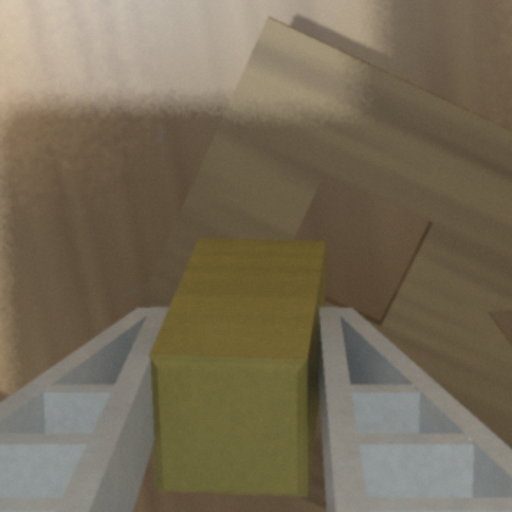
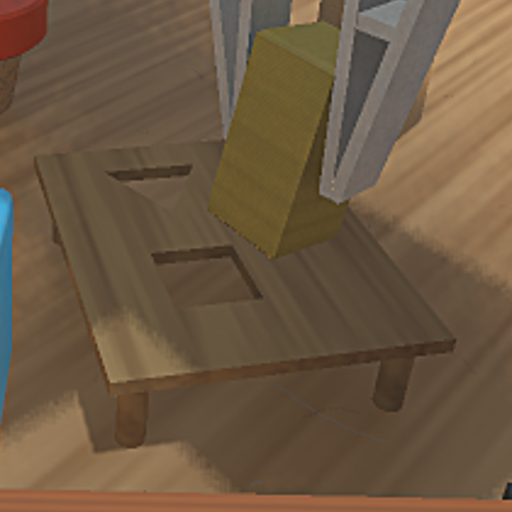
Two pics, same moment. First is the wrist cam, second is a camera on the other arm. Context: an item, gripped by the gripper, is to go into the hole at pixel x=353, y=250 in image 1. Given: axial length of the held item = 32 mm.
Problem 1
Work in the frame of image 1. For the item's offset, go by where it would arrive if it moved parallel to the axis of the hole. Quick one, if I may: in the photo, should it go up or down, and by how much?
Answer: Up, 1.5 mm
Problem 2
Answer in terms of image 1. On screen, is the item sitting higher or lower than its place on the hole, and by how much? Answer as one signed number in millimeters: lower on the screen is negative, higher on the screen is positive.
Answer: -1.5 mm
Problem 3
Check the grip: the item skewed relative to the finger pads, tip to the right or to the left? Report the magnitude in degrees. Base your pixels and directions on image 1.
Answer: right, 5°
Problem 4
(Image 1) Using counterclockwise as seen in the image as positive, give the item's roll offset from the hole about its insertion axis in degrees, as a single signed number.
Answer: 25
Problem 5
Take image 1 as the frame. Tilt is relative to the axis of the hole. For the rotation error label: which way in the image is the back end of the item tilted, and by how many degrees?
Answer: Left, 4°
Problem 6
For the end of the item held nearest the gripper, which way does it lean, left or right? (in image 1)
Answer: left
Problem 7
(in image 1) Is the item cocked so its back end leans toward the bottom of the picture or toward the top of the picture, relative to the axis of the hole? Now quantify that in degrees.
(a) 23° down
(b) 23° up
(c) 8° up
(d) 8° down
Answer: d
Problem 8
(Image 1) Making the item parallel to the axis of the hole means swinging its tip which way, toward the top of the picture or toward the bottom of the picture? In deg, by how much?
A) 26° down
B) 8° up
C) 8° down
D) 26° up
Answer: C
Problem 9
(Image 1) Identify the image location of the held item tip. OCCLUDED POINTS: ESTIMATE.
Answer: (263, 294)
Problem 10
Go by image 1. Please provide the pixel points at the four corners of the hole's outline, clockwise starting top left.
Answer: (324, 172), (433, 222), (381, 326), (274, 278)
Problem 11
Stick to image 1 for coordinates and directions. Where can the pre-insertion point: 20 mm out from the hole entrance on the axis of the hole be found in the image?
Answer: (359, 292)
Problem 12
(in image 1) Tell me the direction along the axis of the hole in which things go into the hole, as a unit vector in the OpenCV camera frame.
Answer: [0.01, -0.23, 0.97]
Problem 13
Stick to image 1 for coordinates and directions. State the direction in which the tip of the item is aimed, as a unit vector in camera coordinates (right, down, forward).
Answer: [0.08, -0.36, 0.93]
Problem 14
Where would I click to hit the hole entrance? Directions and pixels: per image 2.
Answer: (205, 275)
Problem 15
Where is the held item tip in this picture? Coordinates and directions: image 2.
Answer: (269, 227)
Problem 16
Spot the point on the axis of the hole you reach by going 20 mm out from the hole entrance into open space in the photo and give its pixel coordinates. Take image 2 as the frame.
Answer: (216, 177)
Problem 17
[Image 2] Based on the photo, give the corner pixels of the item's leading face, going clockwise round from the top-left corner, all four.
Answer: (213, 214), (267, 198), (326, 240), (272, 259)
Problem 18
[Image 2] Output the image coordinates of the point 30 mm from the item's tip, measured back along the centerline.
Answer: (325, 54)
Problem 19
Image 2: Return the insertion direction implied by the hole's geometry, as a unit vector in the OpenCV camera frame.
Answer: [-0.01, 0.88, 0.48]
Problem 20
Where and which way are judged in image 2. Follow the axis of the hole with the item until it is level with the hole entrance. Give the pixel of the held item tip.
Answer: (258, 306)
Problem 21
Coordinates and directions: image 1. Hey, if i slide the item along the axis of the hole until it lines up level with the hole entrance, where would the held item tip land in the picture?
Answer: (268, 261)
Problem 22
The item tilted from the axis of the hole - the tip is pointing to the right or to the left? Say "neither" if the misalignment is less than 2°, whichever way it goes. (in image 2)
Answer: left
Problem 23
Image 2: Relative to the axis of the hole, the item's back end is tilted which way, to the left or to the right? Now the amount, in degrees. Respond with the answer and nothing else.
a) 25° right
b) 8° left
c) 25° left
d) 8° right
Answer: d
